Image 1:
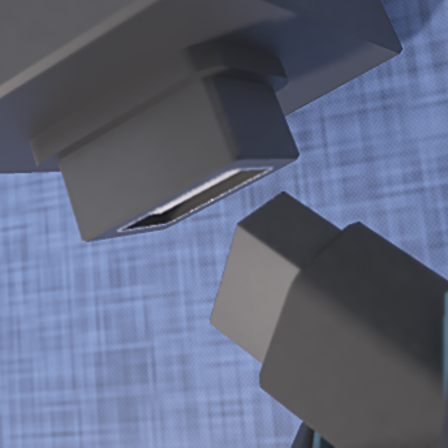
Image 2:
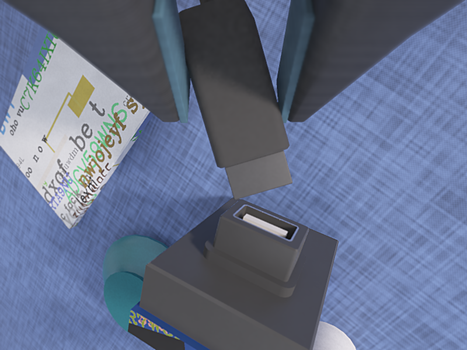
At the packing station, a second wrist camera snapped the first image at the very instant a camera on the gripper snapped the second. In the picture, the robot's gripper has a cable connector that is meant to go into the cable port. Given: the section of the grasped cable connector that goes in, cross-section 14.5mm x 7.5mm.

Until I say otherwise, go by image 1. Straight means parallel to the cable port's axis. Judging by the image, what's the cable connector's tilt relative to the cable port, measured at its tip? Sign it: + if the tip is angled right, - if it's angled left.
-30°
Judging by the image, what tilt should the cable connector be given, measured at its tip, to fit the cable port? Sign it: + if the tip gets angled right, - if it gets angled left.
30°
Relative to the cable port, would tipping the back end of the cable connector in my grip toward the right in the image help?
No
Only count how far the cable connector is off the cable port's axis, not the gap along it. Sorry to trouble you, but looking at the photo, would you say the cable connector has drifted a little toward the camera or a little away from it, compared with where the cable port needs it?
toward
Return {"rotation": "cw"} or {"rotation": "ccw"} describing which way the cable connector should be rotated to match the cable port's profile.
{"rotation": "cw"}
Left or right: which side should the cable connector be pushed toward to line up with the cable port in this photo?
left
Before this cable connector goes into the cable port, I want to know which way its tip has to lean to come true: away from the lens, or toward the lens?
Toward the lens
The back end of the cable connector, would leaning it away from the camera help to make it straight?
Yes
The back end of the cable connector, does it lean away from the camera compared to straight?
No
